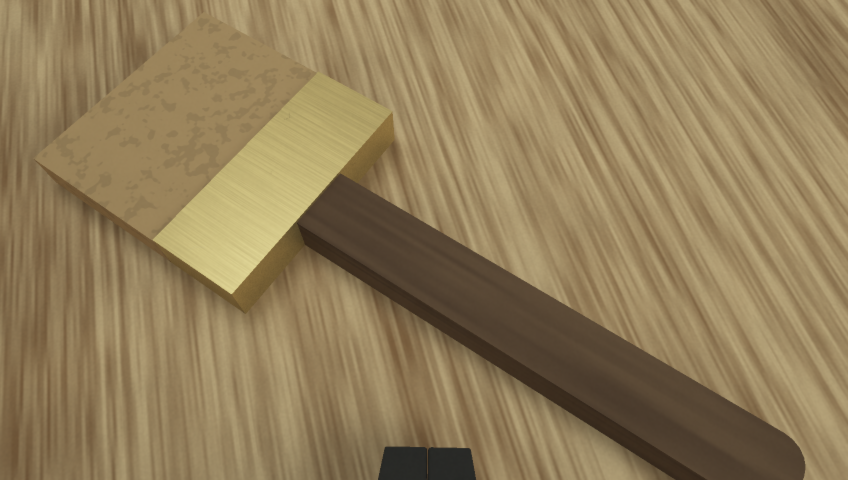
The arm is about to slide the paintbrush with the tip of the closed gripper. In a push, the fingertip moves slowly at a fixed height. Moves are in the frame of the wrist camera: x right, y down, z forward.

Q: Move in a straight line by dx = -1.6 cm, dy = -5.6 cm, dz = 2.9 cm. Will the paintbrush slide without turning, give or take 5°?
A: No.
